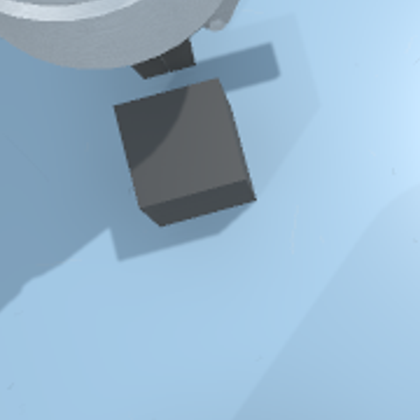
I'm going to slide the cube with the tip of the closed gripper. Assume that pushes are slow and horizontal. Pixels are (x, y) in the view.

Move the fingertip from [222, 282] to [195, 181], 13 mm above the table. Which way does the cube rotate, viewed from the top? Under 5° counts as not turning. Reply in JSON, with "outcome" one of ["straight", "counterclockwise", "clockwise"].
{"outcome": "straight"}
